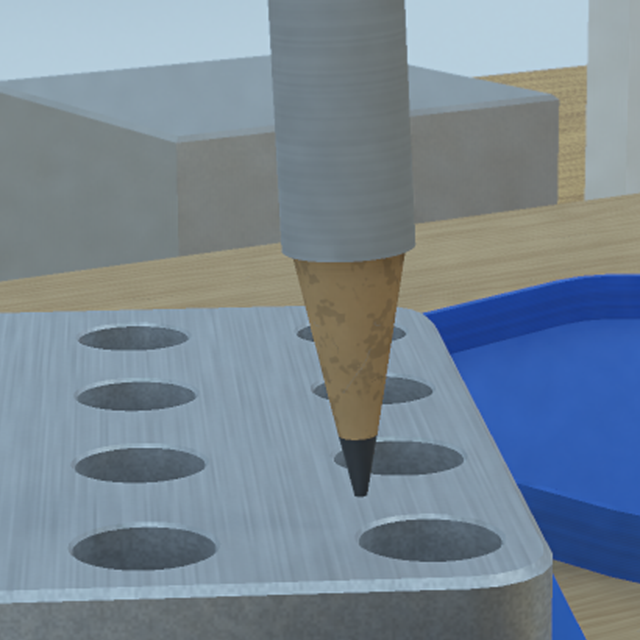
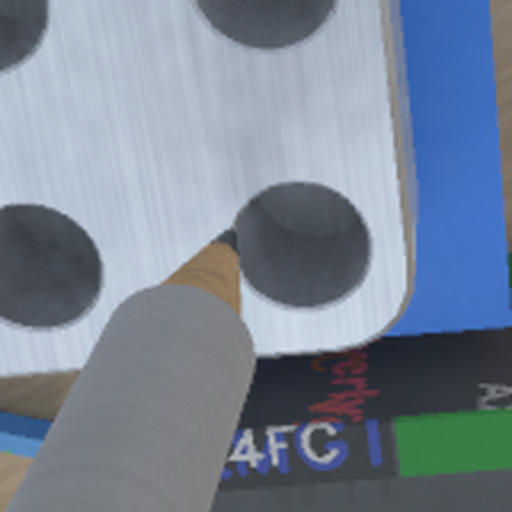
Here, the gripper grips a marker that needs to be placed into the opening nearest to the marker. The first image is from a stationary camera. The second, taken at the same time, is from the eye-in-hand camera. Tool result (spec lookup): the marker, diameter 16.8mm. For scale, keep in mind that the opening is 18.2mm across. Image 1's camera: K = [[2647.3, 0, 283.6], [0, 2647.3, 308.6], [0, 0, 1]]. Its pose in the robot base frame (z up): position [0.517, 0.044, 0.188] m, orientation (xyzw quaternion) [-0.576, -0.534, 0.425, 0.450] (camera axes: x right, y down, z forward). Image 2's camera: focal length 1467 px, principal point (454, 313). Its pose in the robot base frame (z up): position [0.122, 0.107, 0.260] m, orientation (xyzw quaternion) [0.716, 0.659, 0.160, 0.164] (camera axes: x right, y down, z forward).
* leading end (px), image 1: (360, 495)
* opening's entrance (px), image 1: (430, 537)
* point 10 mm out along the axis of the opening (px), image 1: (430, 461)
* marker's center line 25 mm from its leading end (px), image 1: (351, 305)
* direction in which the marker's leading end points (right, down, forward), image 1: [0.05, 0.97, 0.23]
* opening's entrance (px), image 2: (301, 248)
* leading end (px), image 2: (229, 234)
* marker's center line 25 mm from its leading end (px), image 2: (192, 322)
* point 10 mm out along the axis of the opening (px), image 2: (294, 280)
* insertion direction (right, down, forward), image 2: [-0.01, -0.45, 0.90]
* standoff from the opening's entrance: 4.4 mm
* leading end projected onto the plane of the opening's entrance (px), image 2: (233, 221)
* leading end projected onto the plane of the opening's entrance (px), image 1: (360, 527)

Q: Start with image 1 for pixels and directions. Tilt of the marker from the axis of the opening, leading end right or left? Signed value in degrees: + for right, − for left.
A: 3

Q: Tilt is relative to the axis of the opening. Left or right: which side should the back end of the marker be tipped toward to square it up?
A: Right

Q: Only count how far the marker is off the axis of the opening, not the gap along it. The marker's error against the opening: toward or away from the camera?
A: Away

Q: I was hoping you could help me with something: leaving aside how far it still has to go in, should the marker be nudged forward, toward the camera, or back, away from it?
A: forward

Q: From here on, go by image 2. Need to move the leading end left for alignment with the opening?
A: no

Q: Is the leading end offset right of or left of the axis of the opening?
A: left
